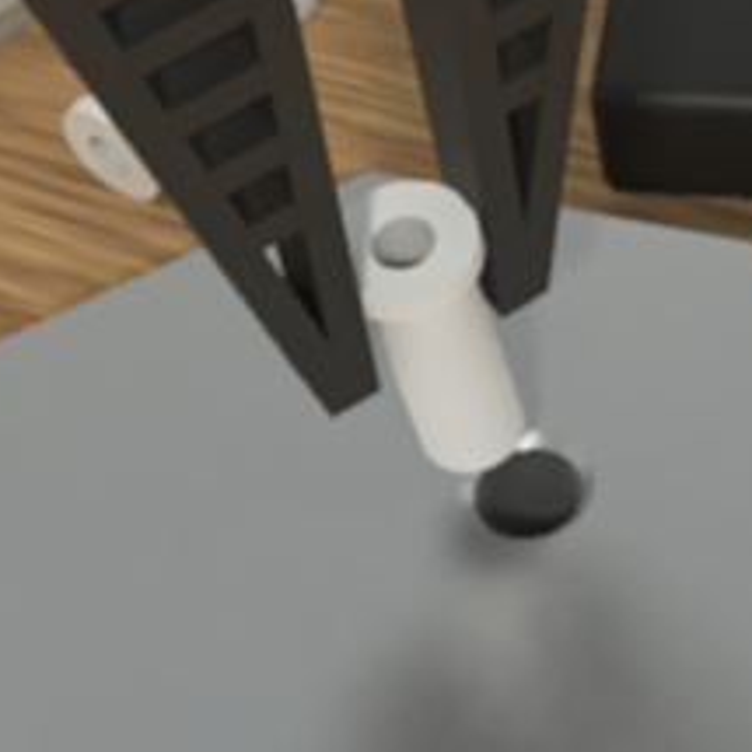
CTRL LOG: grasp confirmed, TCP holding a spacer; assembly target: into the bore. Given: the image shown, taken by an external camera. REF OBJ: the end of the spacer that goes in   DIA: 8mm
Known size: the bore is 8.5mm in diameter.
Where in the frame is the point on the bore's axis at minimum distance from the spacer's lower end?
[515, 432]

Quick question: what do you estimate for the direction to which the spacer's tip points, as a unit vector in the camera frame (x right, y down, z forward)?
[0.09, 0.59, 0.81]

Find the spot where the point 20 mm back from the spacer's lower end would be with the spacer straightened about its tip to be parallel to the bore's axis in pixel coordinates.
[437, 266]

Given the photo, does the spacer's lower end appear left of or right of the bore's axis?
Left

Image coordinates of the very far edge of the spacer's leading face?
[463, 384]

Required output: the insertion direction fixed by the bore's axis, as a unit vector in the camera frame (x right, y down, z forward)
[0.02, 0.63, 0.78]

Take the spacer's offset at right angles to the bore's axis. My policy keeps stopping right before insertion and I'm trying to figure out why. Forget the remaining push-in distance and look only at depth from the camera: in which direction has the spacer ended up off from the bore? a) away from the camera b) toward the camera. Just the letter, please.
a

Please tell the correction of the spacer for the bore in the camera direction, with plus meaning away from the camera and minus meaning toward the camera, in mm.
-1.3 mm

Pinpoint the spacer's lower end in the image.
[472, 427]

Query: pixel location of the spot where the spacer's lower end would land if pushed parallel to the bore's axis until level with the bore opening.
[484, 481]

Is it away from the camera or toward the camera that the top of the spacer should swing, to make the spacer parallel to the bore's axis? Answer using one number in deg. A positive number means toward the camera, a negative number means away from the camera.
-2

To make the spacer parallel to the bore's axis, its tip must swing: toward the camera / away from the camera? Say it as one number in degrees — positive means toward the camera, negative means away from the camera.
2

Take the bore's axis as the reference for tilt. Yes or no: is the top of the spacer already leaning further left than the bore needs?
yes

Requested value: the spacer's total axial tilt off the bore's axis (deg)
5 degrees
